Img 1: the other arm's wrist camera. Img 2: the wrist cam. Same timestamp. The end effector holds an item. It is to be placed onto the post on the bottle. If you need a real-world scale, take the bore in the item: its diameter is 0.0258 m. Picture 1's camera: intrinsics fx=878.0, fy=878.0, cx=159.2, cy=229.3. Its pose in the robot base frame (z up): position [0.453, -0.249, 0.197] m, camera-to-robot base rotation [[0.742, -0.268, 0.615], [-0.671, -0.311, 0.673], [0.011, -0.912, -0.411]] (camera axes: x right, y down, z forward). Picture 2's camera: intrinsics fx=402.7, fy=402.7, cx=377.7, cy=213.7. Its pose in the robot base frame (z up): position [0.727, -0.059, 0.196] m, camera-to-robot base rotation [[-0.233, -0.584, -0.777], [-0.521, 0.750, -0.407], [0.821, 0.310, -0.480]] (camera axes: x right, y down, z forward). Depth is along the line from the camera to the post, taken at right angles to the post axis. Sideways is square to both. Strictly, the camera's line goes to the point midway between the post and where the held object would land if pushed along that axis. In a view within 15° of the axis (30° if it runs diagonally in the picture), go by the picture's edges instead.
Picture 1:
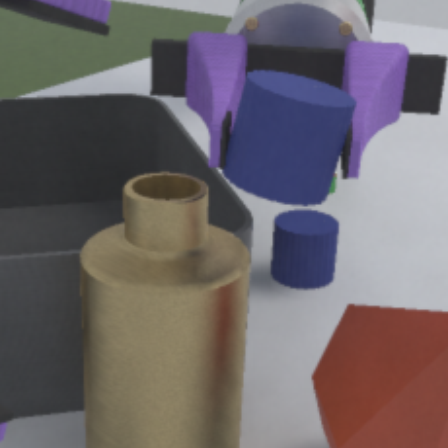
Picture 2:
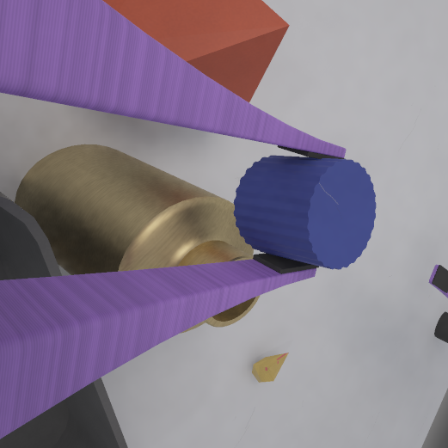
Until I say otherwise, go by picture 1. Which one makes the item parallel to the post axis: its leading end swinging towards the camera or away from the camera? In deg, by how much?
1° away
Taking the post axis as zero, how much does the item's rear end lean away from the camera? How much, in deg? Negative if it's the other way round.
1
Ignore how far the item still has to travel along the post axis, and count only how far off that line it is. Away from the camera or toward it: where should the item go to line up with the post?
Away from it
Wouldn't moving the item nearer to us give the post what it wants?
No
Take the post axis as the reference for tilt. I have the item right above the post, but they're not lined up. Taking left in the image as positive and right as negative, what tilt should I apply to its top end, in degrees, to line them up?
11°
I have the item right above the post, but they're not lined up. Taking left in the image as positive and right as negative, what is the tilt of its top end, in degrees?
-11°
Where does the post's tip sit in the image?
[166, 187]
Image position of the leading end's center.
[274, 183]
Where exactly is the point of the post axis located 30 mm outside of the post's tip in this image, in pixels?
[167, 88]
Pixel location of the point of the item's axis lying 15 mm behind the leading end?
[288, 134]
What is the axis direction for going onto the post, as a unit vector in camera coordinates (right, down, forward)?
[-0.01, 0.91, 0.41]
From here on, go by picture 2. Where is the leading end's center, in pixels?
[274, 204]
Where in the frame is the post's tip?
[235, 292]
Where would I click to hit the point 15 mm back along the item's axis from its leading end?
[309, 209]
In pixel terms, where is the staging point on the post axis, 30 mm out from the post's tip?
[302, 333]
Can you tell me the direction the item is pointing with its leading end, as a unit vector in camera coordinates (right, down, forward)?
[-0.84, -0.12, 0.54]
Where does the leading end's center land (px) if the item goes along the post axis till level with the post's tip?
[264, 199]
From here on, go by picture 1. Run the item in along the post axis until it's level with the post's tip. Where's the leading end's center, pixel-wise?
[273, 198]
